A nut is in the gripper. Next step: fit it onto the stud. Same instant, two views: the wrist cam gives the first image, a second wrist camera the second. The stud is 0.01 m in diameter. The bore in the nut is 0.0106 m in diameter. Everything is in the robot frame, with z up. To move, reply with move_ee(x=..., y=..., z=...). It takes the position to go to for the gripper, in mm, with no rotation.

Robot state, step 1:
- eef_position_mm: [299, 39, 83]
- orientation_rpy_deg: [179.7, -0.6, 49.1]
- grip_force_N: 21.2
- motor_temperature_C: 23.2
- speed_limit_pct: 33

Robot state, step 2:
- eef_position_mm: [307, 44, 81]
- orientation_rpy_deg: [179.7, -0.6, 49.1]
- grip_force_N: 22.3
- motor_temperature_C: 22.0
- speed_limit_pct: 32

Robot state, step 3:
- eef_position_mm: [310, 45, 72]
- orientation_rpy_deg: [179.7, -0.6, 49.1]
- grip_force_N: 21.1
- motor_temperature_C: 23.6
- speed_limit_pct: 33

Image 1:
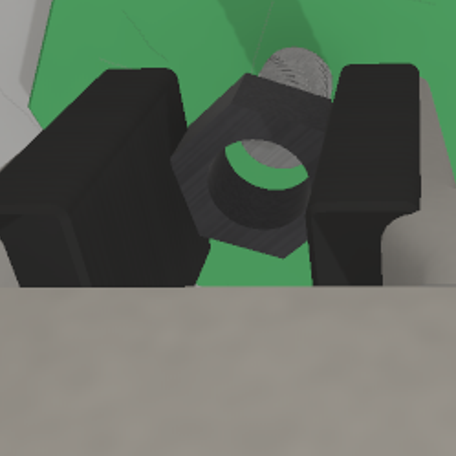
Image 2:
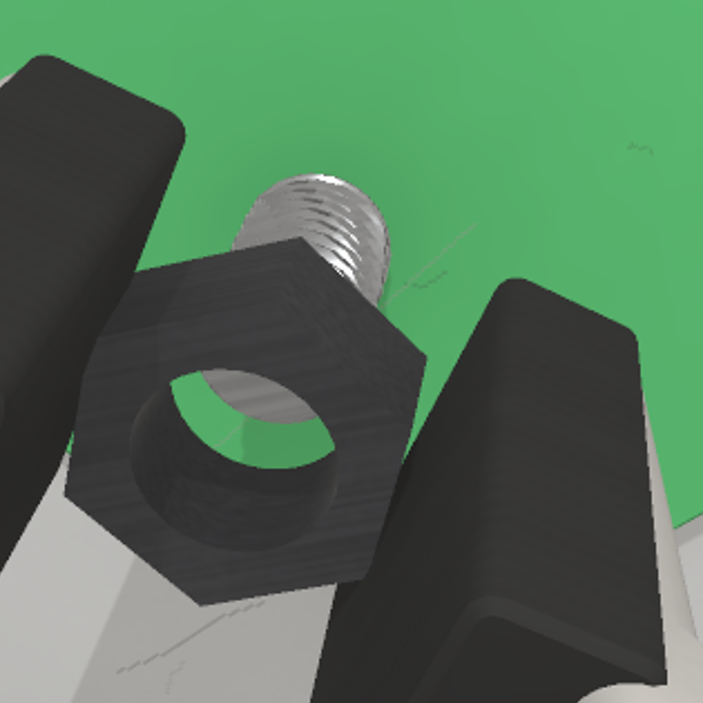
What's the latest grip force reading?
21.1 N
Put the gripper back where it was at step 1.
move_ee(x=299, y=39, z=83)
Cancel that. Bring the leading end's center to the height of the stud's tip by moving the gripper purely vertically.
move_ee(x=310, y=45, z=68)
